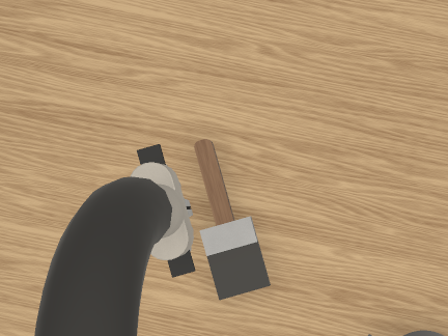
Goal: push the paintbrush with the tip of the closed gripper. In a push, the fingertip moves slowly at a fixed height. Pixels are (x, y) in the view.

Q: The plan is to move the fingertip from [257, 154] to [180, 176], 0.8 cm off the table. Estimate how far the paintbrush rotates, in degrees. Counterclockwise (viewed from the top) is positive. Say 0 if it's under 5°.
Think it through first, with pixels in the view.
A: In the view, it goes mostly left.
The center of mass is at [227, 231].
The push's line passes above the center of mass.
Pushing left, above the center of mass, turns it counterclockwise.
Answer: 27
